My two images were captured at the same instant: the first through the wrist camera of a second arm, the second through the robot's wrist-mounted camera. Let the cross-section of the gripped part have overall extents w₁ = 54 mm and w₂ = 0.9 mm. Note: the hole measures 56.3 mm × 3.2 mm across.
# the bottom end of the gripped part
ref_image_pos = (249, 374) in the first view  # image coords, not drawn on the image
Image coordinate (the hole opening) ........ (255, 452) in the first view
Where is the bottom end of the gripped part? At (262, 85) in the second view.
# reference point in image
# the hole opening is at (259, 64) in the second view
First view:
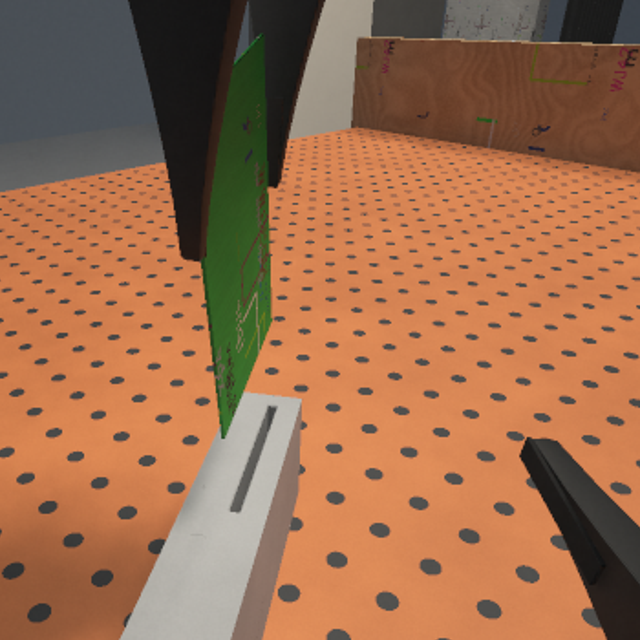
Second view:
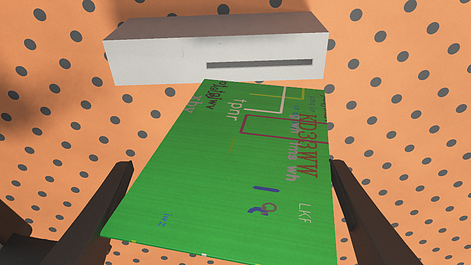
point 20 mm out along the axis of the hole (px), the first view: (255, 401)
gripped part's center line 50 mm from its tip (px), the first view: (239, 225)
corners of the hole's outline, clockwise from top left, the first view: (268, 405), (277, 406), (239, 511), (228, 510)
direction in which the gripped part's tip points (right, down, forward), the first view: [0.06, 0.73, 0.68]
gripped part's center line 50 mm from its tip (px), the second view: (241, 154)
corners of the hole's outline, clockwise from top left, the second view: (206, 62), (312, 59), (312, 65), (206, 68)
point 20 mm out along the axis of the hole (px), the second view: (261, 79)
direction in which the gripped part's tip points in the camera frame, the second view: [0.20, -0.57, 0.80]
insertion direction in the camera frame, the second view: [0.00, -0.56, 0.83]
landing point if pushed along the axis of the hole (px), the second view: (258, 60)
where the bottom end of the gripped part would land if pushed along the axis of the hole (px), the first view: (250, 451)
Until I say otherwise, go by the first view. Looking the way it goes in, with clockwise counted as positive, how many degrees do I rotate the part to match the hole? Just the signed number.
-2
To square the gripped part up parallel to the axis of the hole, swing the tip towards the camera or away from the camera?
towards
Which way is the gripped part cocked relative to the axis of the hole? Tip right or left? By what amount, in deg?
right, 2 deg
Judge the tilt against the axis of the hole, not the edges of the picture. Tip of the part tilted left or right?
Right
